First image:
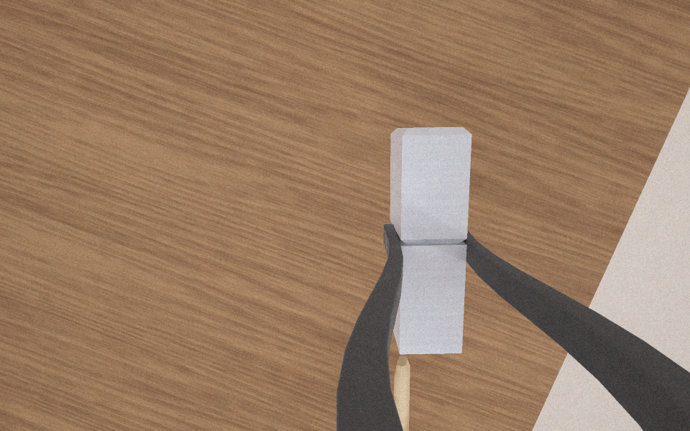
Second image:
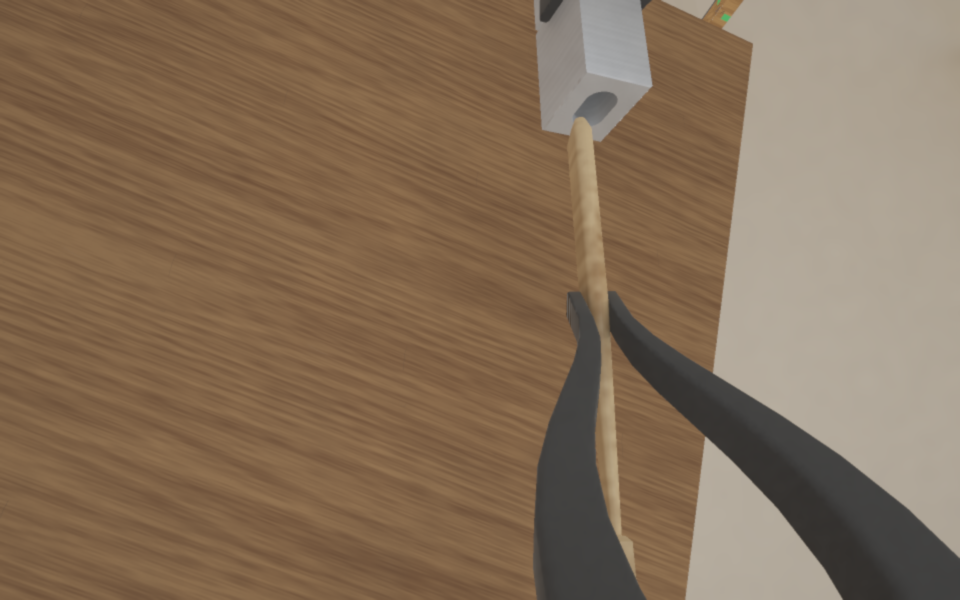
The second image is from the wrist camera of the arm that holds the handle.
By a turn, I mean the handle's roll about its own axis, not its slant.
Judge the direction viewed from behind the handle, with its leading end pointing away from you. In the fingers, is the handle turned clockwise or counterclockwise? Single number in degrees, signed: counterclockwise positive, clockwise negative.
-4
